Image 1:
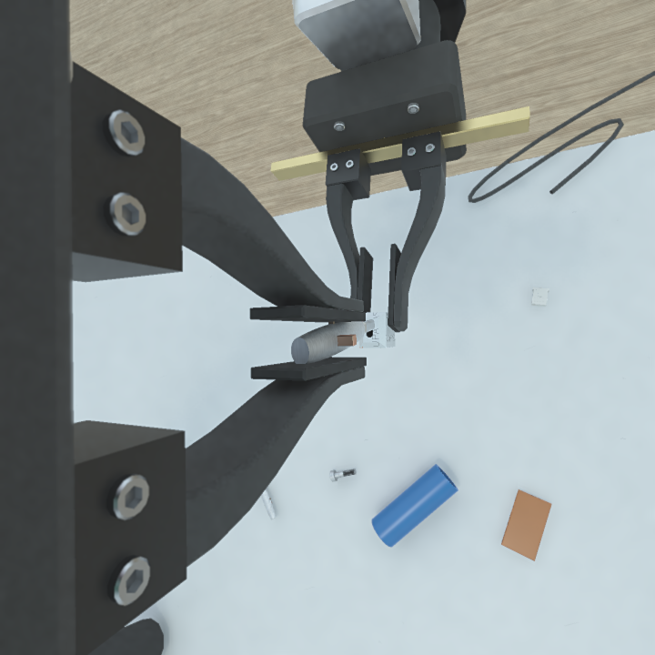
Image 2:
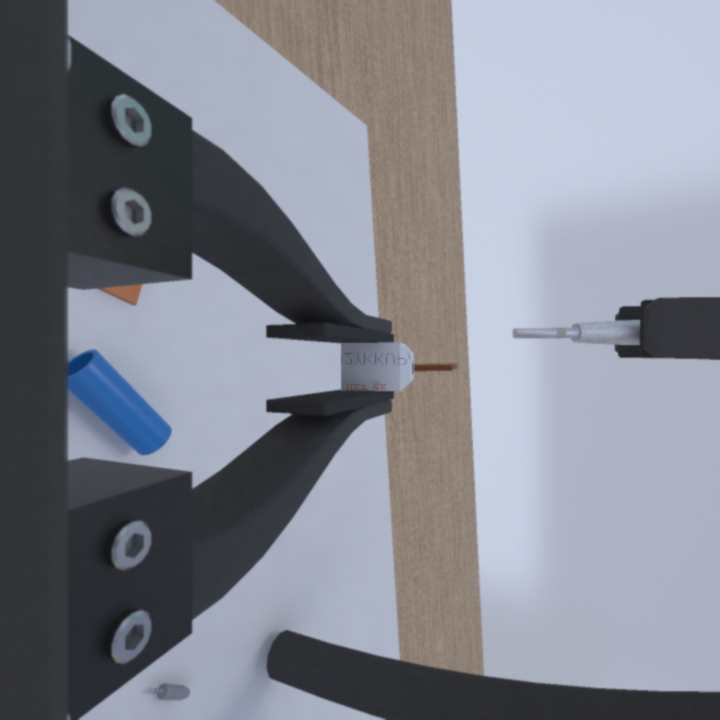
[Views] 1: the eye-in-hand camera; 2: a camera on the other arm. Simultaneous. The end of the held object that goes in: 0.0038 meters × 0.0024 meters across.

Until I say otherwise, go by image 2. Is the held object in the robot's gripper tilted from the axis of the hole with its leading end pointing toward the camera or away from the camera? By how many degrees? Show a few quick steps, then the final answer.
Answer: If it were straight, the held object would be seen about 99° from end-on
It's seen about 106° from end-on
Its back end leans 106 - 99 = 7° away from the camera, so its leading end points toward the camera
Answer: toward, 7°

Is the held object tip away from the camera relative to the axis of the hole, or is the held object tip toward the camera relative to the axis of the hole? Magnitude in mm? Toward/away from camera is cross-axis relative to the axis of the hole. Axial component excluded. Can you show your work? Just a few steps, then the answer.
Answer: Image 2: leading end at (514, 333), hole at (412, 368)
Image 1: leading end at (371, 324), hole at (369, 332)
Let g be the gap along the axis, d the offset away from image 2's camera, and s the offset downward in image 2
s ≈ -8.7 mm
In image 2 it looks 24.4 mm out along the axis: 1.0 g + 0.07 d = 24.4
In image 1 it looks -2.7 mm across the axis (down is positive): 1.0 d + 0.02 s = -2.7
Solving: g = 24.6 mm, d = -2.5 mm
Answer: toward, 2.5 mm

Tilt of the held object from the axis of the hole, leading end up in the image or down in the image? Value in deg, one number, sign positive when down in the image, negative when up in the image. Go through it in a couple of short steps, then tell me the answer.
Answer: Leading end at (514, 333)
20 mm back along its center line: (600, 332)
If it were straight, that would be at (604, 332)
The difference has a component of 0.0 px down in the image
At about 4.25 px/mm, that's 0.0 / 4.25 = 0.0 mm
Its back end leans asin(0.0 / 20) = 0° that way
Answer: 0
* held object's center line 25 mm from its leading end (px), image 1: (346, 334)
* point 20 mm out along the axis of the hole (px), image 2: (493, 368)
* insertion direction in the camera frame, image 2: [-0.98, 0.00, 0.19]
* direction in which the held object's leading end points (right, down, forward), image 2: [-1.00, 0.00, 0.06]
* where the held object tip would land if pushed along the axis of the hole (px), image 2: (411, 334)
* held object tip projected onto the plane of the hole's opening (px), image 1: (389, 325)
